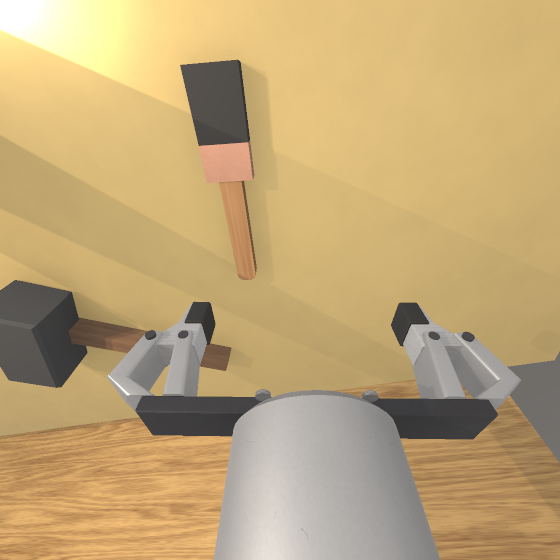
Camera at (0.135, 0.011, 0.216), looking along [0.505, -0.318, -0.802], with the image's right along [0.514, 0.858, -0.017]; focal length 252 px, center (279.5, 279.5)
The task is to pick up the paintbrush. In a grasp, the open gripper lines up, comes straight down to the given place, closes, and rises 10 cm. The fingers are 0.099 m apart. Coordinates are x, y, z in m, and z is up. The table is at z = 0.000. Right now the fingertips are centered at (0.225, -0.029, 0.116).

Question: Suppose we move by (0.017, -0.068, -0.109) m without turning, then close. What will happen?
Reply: It's held firmly, and lifts cleanly.

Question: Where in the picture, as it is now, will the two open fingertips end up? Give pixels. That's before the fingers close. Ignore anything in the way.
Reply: (197, 272) and (294, 272)
